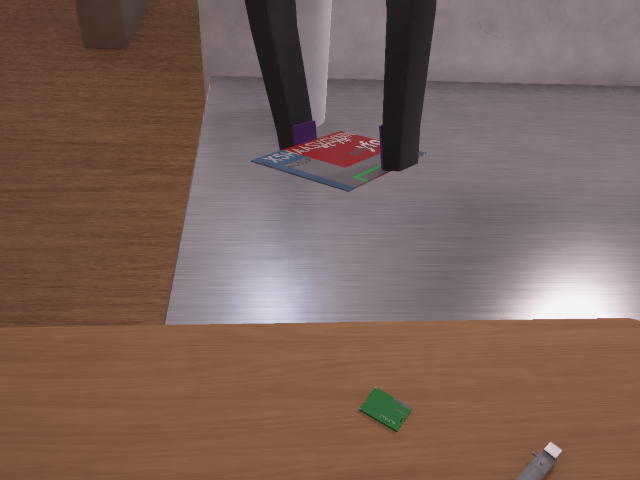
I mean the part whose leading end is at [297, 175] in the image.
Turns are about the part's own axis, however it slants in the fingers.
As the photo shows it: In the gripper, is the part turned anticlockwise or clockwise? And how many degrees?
13° clockwise
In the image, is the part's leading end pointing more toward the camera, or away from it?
Toward
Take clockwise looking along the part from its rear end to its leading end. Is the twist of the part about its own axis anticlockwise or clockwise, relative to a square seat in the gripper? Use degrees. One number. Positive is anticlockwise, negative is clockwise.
13
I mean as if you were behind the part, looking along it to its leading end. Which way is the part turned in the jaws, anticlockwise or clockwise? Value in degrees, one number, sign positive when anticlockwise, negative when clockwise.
13
